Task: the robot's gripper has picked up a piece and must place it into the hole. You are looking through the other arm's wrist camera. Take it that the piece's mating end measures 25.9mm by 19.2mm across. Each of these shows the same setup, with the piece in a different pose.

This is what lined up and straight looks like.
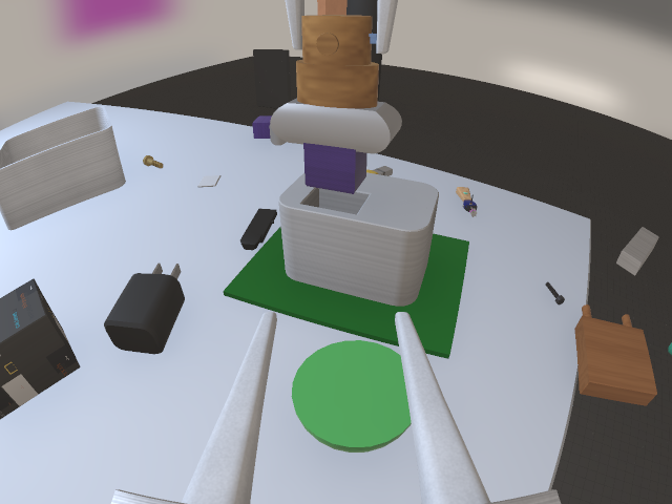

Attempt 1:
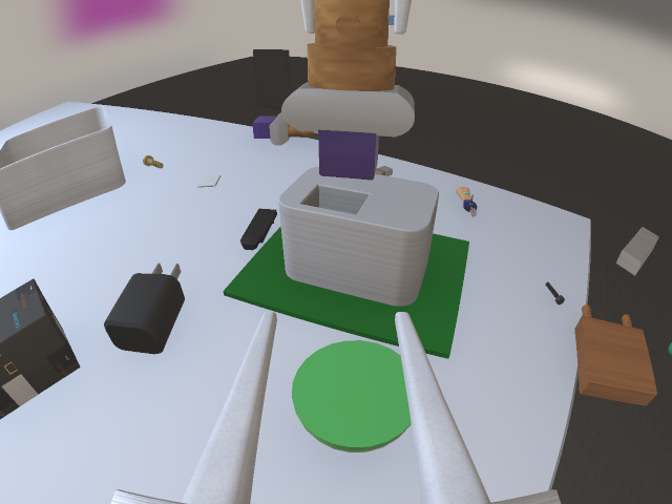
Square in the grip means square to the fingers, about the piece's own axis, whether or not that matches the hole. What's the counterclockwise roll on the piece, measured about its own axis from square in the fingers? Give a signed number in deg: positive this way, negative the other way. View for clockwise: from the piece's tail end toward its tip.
6

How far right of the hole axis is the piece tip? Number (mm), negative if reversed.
6.5

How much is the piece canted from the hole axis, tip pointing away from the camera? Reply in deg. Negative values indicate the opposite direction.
0

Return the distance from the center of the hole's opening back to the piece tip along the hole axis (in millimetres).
17.7

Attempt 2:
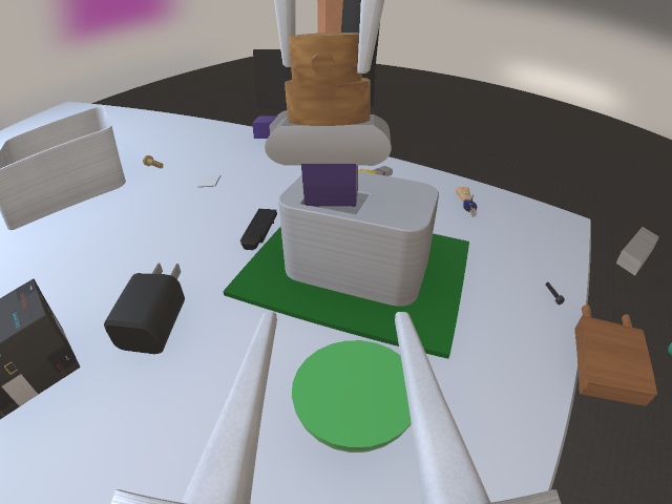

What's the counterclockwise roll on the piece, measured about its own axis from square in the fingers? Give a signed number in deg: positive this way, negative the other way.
15

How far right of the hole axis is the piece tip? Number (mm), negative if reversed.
-2.0

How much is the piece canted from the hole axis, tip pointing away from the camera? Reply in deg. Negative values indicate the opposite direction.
0

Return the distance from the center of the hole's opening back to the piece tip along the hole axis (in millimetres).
0.6

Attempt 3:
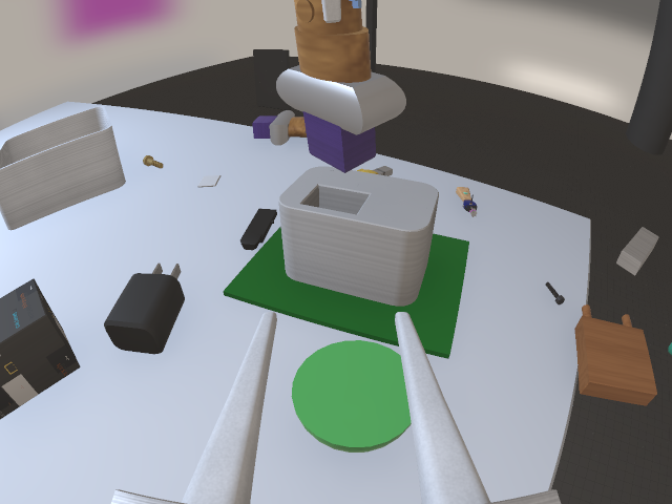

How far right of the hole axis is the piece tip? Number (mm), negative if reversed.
2.8

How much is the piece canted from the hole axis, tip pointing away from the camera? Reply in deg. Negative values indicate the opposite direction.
8

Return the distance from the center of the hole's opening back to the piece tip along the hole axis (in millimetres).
26.8

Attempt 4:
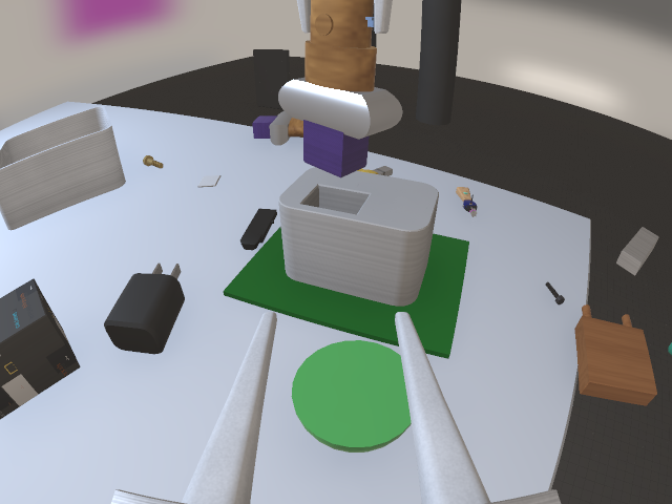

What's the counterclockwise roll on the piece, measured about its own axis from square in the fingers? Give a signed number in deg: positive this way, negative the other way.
-6

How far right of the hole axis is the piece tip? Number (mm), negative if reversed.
-0.8

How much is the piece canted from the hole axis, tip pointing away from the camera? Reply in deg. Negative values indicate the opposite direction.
1

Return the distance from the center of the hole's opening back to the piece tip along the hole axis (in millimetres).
17.4

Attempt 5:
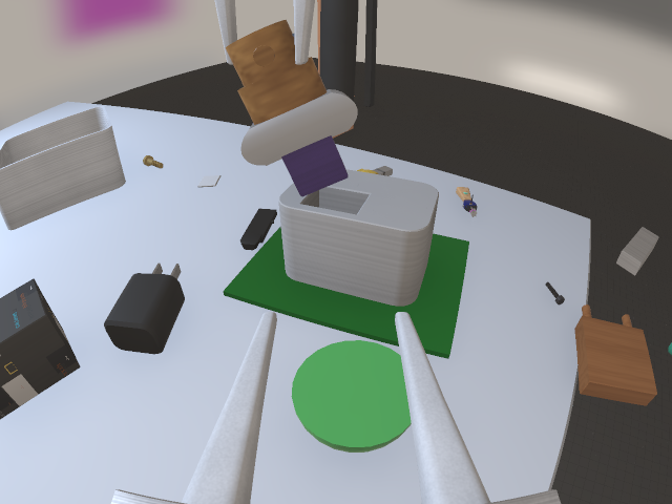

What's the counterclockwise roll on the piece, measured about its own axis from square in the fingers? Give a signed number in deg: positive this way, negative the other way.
28

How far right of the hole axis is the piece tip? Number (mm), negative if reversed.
-6.4

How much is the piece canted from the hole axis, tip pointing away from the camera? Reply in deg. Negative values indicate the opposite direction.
-6

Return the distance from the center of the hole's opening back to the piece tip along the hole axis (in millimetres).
8.0

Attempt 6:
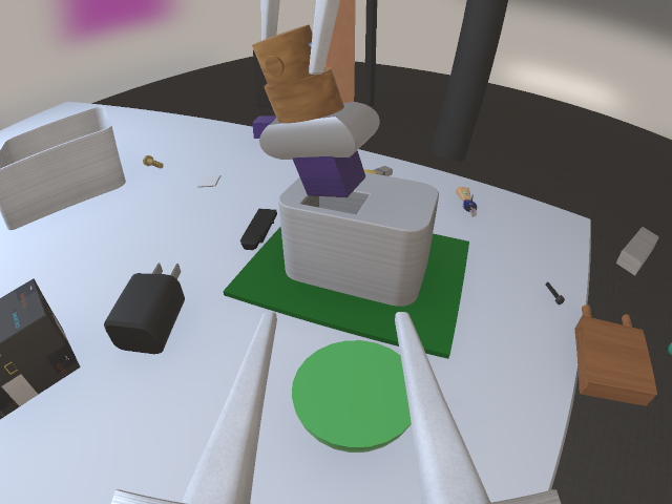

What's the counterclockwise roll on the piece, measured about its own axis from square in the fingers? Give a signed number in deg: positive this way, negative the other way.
18

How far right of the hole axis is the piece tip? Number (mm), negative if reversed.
0.3

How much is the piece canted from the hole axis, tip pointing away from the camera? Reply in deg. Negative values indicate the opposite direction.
1

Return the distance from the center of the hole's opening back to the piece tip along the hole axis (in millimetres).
4.9

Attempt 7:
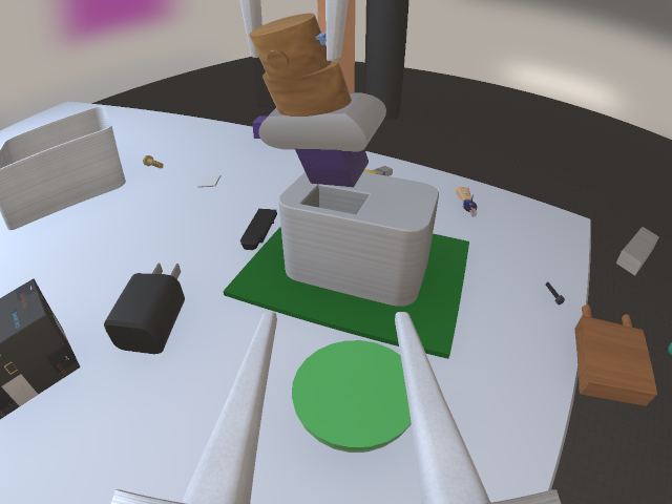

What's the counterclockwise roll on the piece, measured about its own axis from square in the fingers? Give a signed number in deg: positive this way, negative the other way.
2

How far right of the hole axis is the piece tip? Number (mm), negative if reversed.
1.8

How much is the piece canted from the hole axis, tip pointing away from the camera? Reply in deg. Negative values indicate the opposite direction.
12

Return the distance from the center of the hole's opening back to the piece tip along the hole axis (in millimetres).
11.9
